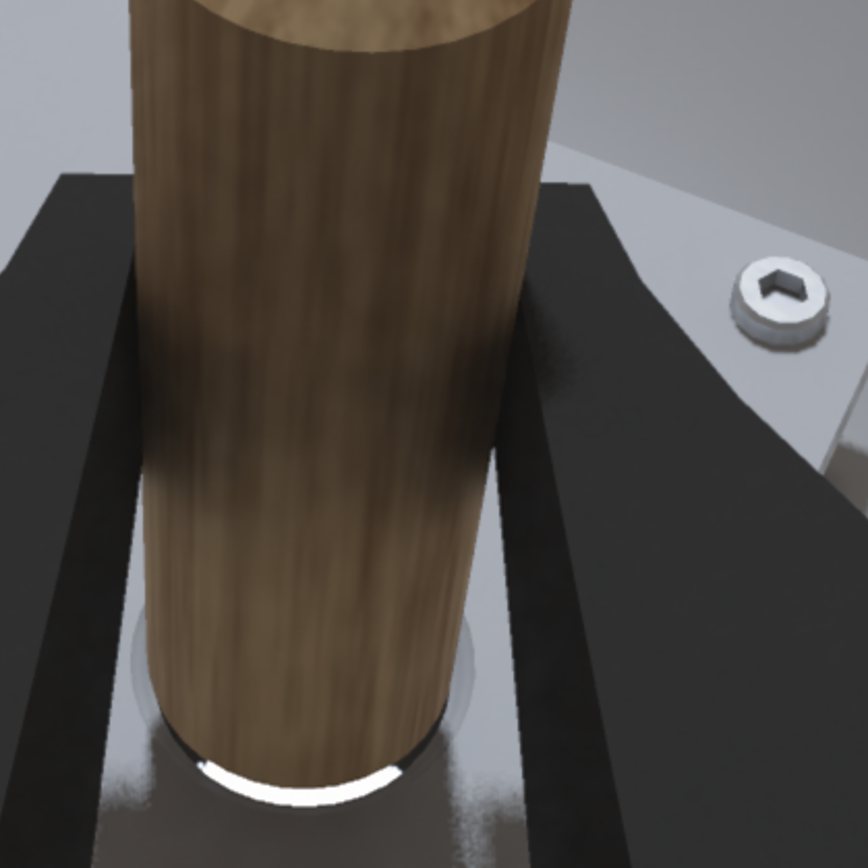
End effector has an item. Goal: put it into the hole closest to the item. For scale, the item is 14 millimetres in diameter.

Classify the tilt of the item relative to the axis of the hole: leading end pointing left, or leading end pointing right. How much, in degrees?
Left, 1°
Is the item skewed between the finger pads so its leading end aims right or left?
Left
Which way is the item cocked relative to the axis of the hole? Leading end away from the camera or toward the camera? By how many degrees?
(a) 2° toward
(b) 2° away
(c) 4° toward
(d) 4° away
b
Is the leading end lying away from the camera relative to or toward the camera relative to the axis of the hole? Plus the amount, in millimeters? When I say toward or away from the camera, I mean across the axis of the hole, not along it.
Toward, 2.3 mm
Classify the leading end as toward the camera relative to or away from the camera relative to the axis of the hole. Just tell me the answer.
Toward
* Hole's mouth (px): (302, 657)
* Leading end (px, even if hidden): (298, 670)
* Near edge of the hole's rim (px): (298, 793)
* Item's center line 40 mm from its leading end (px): (342, 80)
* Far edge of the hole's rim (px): (306, 532)
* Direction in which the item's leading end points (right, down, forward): [-0.03, 0.63, 0.78]
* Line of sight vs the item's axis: 29°
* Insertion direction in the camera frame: [-0.01, 0.65, 0.76]
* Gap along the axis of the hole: 2.7 mm
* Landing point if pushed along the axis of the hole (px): (297, 699)
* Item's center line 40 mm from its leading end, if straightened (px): (318, 54)
